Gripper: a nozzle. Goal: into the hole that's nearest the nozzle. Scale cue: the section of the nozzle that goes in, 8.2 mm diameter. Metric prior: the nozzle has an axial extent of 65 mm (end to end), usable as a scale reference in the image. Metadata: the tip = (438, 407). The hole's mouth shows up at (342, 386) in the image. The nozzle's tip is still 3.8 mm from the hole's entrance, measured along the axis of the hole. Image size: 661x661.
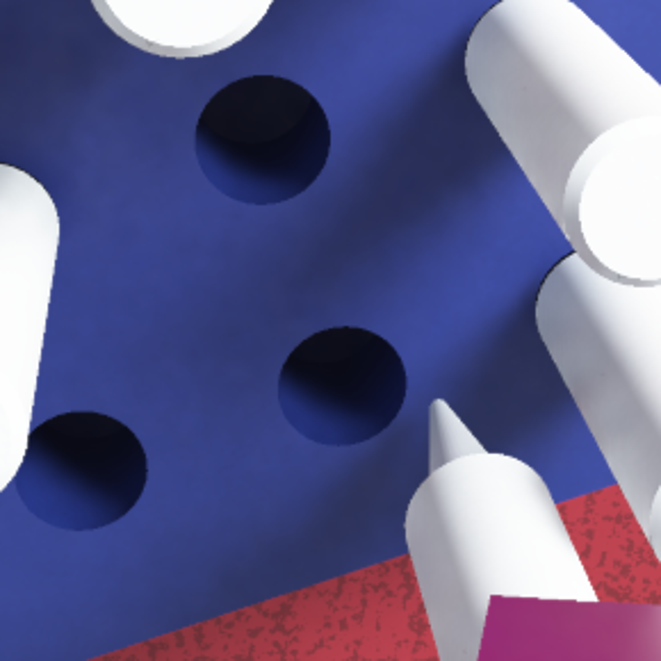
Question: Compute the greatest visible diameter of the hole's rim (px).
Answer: 130 px
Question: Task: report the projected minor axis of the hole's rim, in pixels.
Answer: 118 px
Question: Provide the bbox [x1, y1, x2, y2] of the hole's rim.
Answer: [277, 326, 406, 446]
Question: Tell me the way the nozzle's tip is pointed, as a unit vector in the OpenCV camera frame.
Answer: [-0.18, -0.29, 0.94]
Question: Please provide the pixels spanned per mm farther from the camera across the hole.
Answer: 9.4
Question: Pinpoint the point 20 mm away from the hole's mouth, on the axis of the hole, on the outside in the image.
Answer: (364, 480)
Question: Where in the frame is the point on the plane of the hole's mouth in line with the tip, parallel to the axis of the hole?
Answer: (432, 390)
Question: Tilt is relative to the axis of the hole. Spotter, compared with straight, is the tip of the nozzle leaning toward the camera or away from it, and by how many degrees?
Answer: Toward the camera, 2°
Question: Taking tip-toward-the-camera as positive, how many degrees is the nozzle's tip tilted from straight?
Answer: 2 degrees
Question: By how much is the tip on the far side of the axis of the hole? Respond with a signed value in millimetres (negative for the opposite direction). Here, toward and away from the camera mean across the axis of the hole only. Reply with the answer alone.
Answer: 3
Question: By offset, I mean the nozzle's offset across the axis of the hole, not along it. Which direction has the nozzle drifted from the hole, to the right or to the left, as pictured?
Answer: It has drifted to the right.
